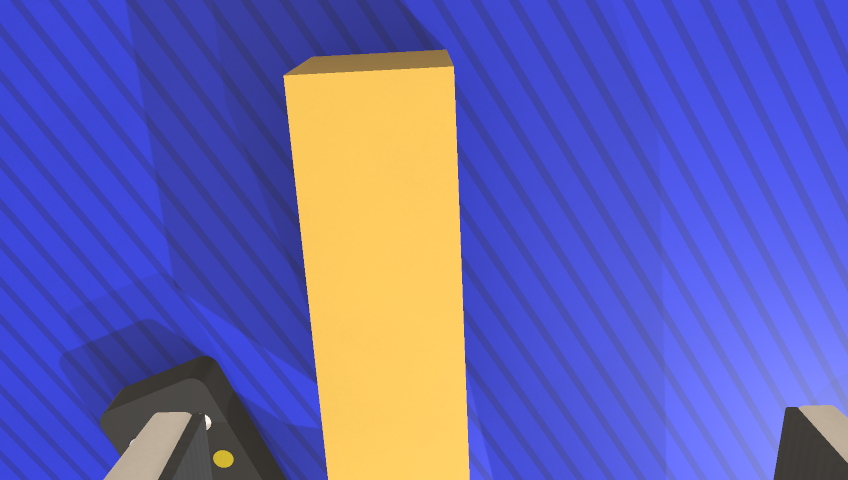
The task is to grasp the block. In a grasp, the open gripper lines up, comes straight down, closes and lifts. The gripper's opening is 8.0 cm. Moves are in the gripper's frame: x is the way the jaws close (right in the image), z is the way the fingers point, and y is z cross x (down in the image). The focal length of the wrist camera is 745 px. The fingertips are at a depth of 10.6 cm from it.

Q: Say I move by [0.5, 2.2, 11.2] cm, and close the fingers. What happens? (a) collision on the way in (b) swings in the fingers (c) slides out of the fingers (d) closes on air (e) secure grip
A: a

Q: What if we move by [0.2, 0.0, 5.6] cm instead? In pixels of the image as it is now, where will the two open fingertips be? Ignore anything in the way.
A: [289, 314] and [664, 311]

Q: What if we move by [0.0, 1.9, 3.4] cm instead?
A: [269, 451] and [679, 447]

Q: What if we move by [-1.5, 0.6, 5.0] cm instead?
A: [206, 354] and [589, 350]

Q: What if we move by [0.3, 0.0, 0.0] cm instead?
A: [233, 477] and [793, 471]
